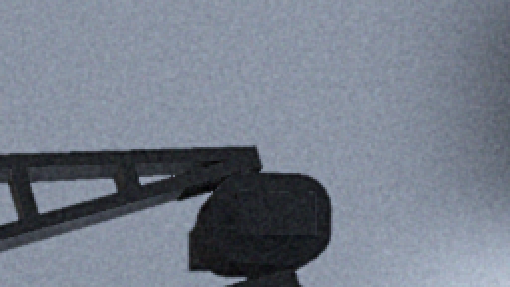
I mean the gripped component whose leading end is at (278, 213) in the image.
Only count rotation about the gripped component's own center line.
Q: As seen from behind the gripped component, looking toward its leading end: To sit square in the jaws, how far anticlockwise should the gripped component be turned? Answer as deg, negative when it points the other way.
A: -18
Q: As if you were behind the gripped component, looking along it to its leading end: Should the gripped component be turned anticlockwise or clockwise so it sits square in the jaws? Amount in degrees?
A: clockwise, 18 deg
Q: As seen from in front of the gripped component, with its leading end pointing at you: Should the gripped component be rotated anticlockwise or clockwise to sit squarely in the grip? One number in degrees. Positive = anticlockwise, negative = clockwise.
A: 18
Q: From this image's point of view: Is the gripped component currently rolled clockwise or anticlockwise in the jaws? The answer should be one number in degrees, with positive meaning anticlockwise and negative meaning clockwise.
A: -18
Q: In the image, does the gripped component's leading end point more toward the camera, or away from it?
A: toward
